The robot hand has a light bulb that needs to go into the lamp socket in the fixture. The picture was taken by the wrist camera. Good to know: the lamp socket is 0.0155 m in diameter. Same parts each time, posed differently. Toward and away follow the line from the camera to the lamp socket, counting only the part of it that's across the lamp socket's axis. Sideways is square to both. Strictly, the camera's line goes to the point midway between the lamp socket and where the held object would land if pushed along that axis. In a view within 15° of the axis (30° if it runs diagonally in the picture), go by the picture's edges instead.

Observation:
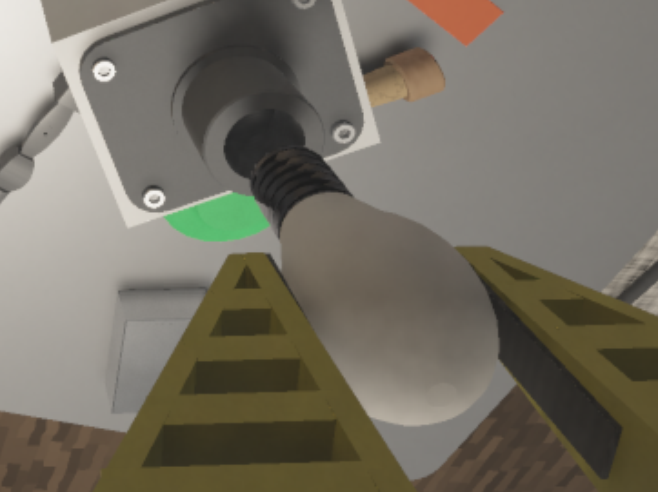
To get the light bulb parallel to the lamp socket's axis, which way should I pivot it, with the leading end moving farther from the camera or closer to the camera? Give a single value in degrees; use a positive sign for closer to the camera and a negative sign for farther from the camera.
0.0
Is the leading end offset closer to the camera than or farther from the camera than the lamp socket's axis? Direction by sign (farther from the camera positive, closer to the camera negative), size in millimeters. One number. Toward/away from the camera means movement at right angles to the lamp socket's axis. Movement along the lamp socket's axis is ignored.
0.0
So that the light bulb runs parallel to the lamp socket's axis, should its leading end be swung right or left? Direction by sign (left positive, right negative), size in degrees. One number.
0.0
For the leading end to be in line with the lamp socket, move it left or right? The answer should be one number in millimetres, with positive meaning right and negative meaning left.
0.0
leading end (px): (287, 177)
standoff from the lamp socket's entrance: 10.2 mm

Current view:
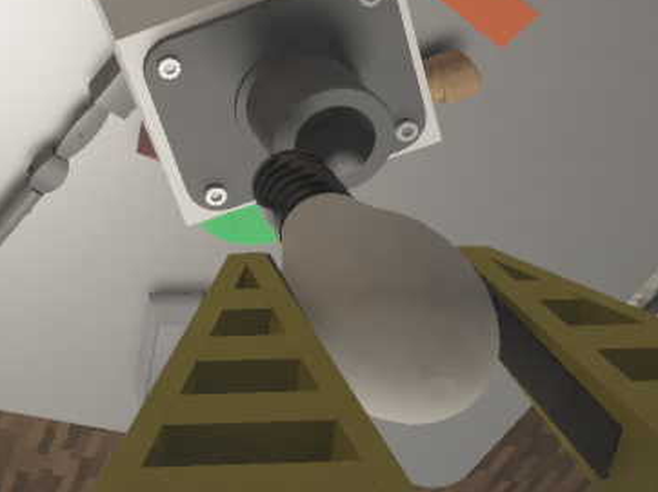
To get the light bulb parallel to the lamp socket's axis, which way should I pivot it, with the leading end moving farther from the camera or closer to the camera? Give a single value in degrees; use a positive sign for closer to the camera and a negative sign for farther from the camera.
+2.0
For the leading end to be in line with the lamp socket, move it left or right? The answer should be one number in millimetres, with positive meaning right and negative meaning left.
+11.0
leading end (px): (289, 182)
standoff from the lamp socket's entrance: 10.8 mm
